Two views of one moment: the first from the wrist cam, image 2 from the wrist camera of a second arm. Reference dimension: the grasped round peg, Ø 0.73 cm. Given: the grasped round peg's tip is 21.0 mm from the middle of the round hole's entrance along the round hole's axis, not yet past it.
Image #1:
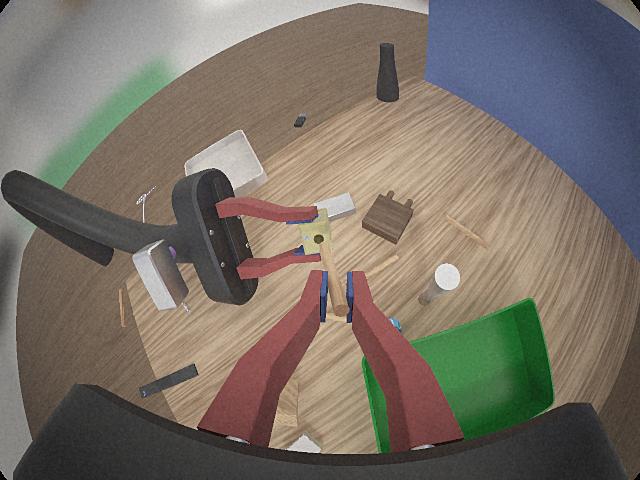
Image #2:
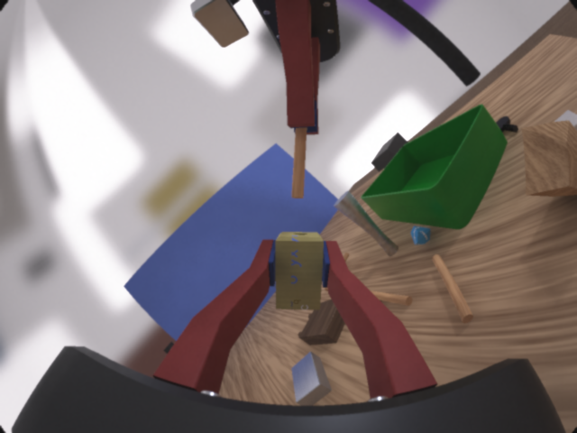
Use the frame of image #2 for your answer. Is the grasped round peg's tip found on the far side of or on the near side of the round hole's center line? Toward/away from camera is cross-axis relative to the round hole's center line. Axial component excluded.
Far side

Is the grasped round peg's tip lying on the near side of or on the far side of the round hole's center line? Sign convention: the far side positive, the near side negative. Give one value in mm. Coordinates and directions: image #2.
5

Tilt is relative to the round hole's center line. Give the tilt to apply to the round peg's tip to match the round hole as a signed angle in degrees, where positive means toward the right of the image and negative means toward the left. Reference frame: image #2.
+2°

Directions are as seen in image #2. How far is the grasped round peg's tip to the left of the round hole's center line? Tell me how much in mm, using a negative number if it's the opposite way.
3

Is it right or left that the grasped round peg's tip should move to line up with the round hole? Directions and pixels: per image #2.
Right

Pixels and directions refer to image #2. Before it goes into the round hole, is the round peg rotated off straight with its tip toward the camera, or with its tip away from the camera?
It's rotated with its tip toward the camera.

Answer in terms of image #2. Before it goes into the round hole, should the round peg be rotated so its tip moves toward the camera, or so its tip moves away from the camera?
It should be rotated so its tip moves away from the camera.
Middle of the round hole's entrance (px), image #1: x=318, y=239
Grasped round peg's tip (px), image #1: x=323, y=246
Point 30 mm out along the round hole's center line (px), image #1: x=317, y=256
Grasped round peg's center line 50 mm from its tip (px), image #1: x=334, y=286
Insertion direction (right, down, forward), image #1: [0.02, -0.38, 0.92]
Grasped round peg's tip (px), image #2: x=297, y=197
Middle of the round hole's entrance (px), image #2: x=301, y=233
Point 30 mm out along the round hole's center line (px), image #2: x=301, y=182
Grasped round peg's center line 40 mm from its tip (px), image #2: x=300, y=136
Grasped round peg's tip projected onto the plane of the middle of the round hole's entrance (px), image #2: x=296, y=232
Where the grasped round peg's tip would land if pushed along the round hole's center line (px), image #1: x=324, y=235
